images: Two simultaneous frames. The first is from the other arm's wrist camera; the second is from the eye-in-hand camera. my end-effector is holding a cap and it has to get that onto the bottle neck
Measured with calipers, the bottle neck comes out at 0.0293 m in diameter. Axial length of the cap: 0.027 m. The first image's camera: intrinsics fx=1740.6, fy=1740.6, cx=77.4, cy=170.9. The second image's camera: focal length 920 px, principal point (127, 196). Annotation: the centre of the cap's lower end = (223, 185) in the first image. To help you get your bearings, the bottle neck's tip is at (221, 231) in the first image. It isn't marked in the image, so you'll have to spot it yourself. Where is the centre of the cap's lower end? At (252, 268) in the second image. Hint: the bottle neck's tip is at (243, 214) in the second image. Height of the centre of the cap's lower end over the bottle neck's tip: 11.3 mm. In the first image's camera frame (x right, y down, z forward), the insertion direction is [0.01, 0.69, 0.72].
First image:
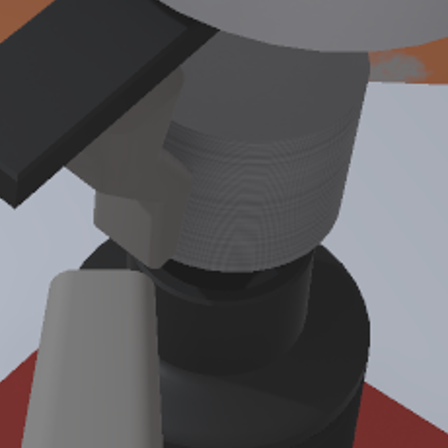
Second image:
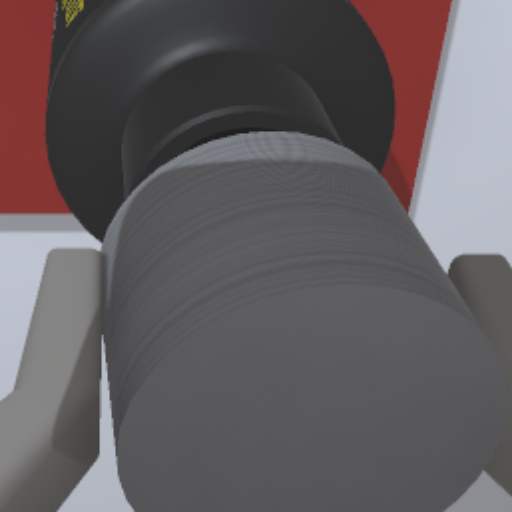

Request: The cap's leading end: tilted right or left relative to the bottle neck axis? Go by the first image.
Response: Left
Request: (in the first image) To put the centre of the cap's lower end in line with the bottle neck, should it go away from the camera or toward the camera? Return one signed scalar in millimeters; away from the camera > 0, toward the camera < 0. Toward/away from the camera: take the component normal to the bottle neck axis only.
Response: 1
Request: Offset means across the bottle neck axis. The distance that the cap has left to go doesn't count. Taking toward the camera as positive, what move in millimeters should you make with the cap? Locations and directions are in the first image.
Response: -1 mm
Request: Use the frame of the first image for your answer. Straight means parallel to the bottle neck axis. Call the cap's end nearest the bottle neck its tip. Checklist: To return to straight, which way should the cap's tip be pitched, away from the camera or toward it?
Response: The tip should be pitched 2° away from the camera.
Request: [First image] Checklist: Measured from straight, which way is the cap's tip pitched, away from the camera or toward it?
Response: The tip is pitched 2° toward the camera.
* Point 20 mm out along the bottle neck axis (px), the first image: (227, 141)
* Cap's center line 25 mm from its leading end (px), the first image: (242, 61)
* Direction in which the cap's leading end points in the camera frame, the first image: [-0.04, 0.70, 0.71]
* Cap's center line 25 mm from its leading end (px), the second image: (308, 430)
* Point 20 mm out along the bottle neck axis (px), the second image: (271, 311)
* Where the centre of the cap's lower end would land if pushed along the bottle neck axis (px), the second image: (238, 216)
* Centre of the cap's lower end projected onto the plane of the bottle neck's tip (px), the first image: (220, 235)
